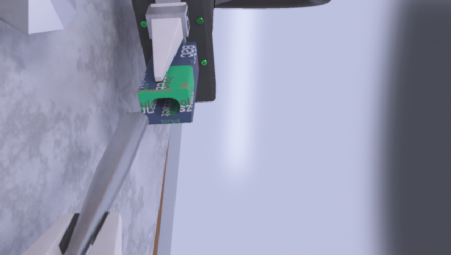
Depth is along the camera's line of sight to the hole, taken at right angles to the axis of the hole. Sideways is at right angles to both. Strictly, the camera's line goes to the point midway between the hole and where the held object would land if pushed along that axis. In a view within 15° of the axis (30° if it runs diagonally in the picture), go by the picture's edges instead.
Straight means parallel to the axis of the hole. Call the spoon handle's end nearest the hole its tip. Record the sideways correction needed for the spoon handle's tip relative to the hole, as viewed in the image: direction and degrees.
Left, 3°

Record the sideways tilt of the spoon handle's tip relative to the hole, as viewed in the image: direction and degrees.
Right, 3°

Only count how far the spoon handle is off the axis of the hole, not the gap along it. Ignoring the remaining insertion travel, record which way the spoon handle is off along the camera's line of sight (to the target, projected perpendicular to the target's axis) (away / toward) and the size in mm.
Toward, 6.3 mm

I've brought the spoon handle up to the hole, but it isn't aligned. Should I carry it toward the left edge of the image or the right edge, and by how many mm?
The right edge, 12.8 mm
